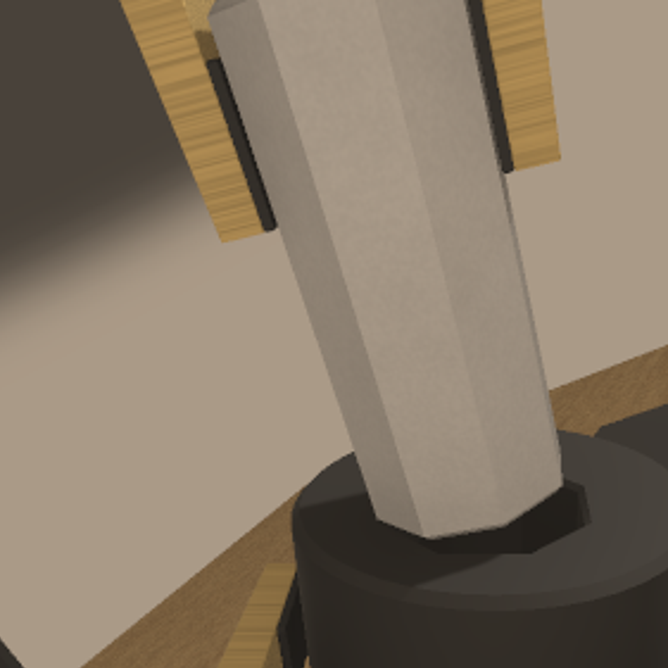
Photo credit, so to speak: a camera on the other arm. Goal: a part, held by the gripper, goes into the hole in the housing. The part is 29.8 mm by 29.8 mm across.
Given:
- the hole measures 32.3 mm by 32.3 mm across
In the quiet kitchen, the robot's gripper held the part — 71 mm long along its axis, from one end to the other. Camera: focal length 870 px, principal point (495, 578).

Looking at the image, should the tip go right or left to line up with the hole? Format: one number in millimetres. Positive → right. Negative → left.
2
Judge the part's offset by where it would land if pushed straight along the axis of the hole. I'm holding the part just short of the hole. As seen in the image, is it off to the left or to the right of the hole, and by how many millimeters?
To the left, 2 mm
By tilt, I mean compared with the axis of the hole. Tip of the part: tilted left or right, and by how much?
Right by 13°
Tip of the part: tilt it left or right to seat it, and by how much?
Left by 13°
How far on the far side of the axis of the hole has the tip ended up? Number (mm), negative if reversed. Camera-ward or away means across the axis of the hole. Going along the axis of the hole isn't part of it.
-2
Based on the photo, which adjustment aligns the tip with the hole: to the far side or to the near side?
Far side
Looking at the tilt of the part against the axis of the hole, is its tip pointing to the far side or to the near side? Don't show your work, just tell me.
Far side
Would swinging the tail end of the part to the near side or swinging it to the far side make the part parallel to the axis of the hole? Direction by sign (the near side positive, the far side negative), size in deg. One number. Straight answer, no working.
-2
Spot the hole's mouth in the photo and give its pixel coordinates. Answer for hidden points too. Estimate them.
(485, 503)
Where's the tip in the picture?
(472, 490)
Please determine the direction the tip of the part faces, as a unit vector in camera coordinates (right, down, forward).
[0.22, 0.82, 0.53]
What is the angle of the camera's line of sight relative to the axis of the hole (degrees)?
64
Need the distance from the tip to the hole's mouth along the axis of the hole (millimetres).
4
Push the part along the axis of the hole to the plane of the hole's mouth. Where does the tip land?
(472, 510)
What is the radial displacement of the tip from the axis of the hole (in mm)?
3
